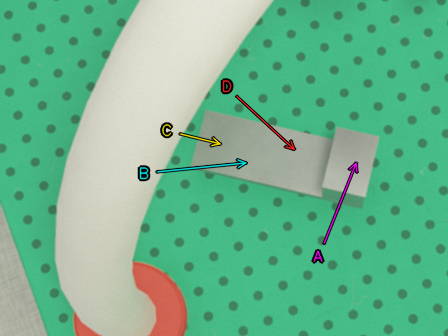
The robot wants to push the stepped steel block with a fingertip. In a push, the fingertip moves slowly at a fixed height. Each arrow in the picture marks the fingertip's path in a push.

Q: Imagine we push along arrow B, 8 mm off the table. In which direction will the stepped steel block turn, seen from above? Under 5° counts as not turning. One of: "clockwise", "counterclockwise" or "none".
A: none
